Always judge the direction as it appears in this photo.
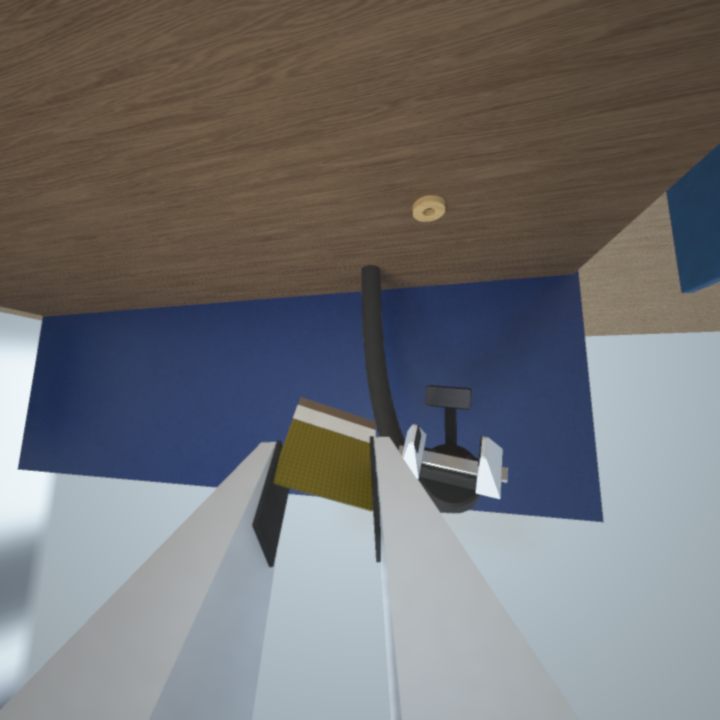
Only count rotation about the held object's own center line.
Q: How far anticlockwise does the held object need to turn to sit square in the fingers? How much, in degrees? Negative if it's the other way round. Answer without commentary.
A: 24

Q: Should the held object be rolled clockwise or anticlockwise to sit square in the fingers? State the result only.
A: anticlockwise
